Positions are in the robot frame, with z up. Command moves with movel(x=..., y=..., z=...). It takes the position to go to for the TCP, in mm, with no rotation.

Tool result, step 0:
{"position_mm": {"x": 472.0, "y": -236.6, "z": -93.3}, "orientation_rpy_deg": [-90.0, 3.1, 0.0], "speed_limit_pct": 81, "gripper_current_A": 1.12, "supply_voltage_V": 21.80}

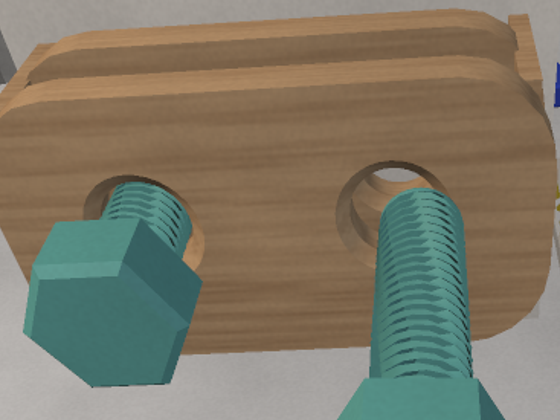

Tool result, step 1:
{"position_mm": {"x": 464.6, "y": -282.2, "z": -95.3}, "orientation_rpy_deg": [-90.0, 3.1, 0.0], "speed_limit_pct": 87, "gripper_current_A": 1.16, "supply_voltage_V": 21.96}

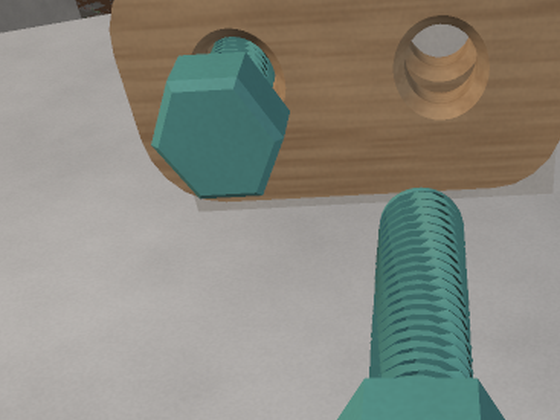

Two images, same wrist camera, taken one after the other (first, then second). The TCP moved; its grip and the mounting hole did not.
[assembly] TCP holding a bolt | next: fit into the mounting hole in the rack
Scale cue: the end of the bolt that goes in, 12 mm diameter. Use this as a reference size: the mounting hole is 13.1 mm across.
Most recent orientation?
[-90.0, 3.1, 0.0]
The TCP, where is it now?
{"x": 464.6, "y": -282.2, "z": -95.3}
